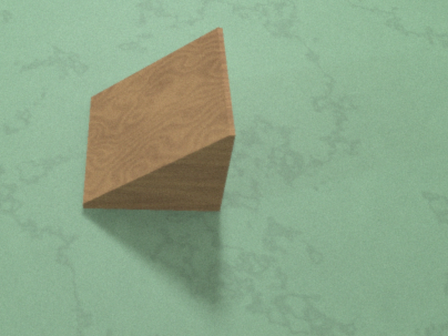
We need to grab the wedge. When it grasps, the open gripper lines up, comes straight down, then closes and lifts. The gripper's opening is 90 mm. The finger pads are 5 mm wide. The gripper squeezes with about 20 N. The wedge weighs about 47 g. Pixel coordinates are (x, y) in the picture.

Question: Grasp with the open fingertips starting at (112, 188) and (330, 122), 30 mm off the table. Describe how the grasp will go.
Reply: It slips out as the fingers close.
